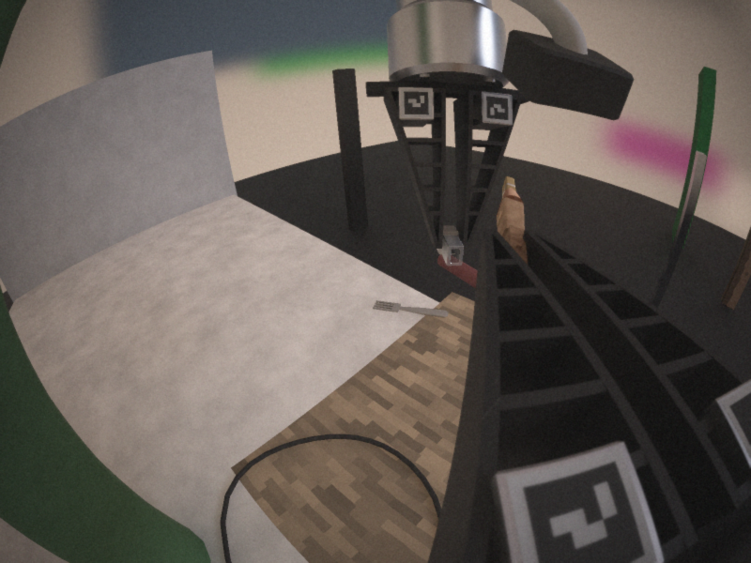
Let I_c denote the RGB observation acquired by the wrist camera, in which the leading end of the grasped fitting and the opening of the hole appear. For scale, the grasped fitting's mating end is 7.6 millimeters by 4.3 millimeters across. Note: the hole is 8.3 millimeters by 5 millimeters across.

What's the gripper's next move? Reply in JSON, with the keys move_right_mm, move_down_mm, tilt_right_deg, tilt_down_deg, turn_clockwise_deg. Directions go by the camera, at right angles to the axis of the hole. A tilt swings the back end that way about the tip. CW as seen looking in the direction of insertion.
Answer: {"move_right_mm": -19.2, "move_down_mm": 44.5, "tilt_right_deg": 20, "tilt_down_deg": -9, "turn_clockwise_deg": -9}
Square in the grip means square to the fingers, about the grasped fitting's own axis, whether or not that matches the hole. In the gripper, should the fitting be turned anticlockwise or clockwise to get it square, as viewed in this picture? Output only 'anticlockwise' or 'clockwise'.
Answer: anticlockwise
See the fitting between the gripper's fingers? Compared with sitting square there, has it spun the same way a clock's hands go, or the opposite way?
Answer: It has spun the same way as a clock's hands, by 7.8°.
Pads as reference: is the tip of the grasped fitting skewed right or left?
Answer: right
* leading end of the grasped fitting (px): (508, 184)
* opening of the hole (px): (455, 256)
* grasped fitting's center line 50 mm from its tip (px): (511, 235)
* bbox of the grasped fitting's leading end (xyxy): [501, 175, 514, 192]
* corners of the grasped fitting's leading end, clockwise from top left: (506, 175), (514, 178), (509, 192), (501, 189)
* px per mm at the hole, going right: 1.8
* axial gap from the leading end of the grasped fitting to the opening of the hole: 11.7 mm
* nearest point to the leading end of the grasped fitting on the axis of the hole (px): (460, 266)
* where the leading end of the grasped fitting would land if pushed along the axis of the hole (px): (499, 178)
